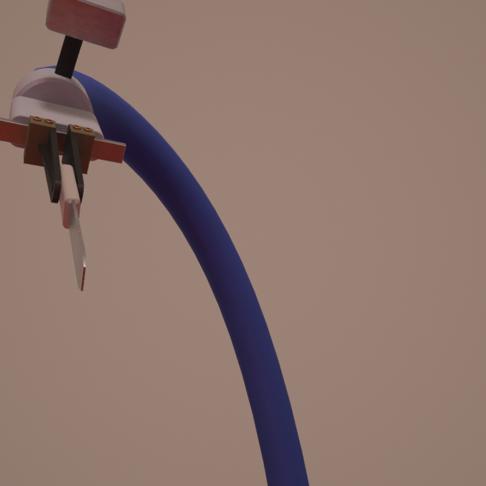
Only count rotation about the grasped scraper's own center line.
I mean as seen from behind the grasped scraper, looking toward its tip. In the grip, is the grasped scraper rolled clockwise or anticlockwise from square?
clockwise
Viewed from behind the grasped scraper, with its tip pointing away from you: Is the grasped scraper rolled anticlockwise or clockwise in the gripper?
clockwise
